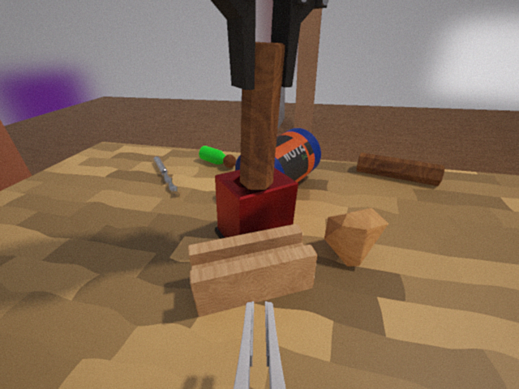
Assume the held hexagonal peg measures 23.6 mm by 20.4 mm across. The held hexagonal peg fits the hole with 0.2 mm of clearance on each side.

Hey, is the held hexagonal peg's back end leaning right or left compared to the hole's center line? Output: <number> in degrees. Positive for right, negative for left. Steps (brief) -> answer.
Tip at (256, 183)
50 mm back along its center line: (260, 111)
If it were straight, that would be at (258, 111)
The difference has a component of 1.3 px right
At about 1.61 px/mm, that's 1.3 / 1.61 = 0.8 mm
Its back end leans asin(0.8 / 50) = 1° that way, so its tip points left
=> +1

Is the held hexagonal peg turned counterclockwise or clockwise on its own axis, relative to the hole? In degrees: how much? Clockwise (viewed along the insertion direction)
Counterclockwise, 1 degree

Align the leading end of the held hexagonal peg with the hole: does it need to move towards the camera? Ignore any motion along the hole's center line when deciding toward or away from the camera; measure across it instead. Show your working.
Tip at (256, 183), hole at (248, 180)
Gap along the axis ≈ 2.7 mm
Pushed straight in, it lands at (256, 186)
Its miss has a component of 5.6 px towards the camera
Scale that way ≈ 0.64 px/mm
Offset = 5.6 / 0.64 = 8.8 mm
=> No
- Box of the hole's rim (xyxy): [233, 174, 263, 187]
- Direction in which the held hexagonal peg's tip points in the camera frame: [-0.05, 0.87, 0.50]
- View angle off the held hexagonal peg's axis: 63 degrees
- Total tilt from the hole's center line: 1 degree
